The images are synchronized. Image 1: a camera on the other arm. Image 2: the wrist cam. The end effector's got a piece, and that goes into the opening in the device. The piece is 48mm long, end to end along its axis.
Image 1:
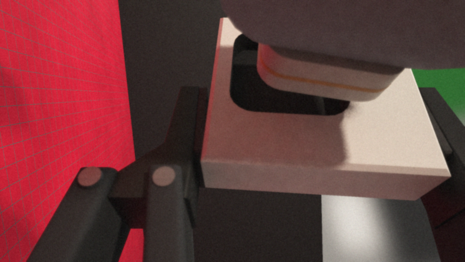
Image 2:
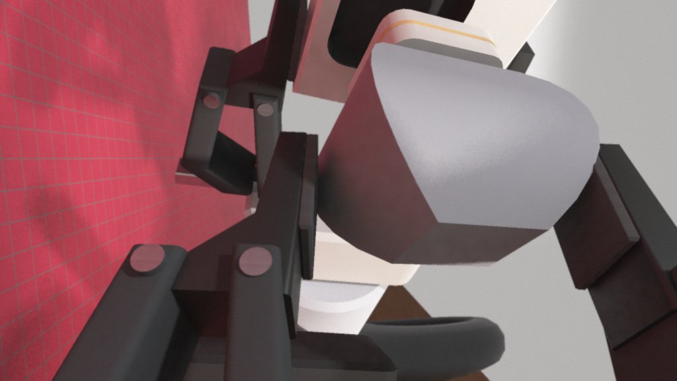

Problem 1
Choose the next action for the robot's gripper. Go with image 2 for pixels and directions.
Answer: Swing the piece's tail end 3° to the left and 7° nearer to the camera, pivoting on its tip. Turn it 2° anticlockwise, as seen from its tail end. Move the piece 0.2 cm to the left and 0.6 cm nearer to the camera. Then guide it straight in.

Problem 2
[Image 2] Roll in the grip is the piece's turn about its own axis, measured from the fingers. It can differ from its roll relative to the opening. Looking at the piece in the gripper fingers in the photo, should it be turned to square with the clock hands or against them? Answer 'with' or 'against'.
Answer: against
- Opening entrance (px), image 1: (288, 68)
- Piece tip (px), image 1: (316, 50)
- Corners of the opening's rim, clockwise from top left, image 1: (234, 29), (337, 33), (354, 117), (227, 110)
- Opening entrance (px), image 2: (398, 24)
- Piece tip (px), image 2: (415, 64)
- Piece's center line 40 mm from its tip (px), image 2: (456, 210)
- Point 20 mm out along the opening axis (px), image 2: (407, 76)
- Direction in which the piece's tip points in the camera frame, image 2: [-0.11, -0.85, 0.51]
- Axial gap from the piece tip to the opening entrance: 1.0 cm
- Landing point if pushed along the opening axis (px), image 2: (410, 40)
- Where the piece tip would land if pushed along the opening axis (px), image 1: (307, 78)

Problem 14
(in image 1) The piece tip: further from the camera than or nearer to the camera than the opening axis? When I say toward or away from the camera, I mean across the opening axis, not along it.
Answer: Nearer

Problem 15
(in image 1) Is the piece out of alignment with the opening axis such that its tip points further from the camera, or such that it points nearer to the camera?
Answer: Further

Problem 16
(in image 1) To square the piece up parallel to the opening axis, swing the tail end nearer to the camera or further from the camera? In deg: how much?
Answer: Further, 2°
